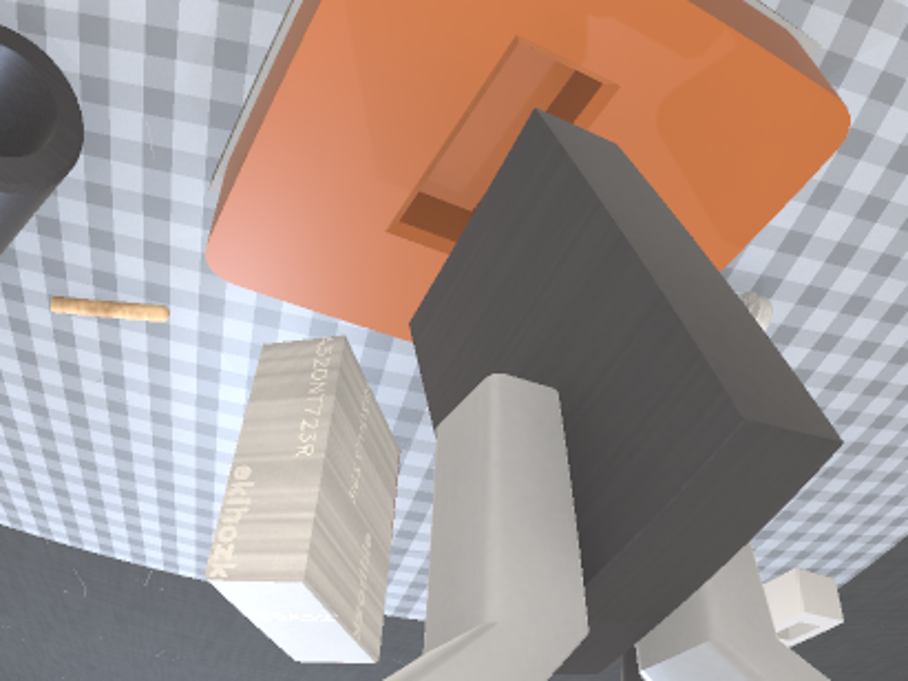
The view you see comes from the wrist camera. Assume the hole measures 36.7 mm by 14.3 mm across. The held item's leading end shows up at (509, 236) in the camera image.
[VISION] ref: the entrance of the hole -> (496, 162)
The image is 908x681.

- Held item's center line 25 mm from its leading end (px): (566, 359)
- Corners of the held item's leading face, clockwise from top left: (534, 106), (616, 143), (487, 345), (408, 322)
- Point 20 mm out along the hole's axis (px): (511, 258)
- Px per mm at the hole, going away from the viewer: 5.2
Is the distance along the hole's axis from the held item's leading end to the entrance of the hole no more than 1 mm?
No
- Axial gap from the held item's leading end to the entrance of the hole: 16.0 mm
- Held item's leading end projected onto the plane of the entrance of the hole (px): (498, 162)
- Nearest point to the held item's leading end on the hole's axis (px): (508, 237)
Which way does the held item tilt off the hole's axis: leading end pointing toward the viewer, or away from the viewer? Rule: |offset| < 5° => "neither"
Away
